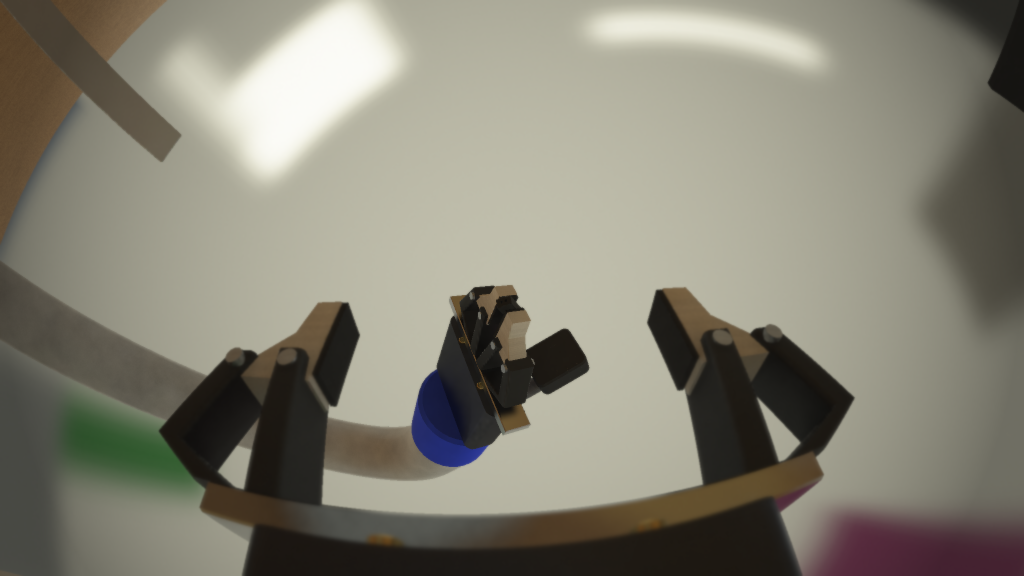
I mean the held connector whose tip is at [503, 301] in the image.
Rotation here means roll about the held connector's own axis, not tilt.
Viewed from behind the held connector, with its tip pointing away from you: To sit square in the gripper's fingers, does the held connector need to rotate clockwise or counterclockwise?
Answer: clockwise
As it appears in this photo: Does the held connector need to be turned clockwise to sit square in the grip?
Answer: no
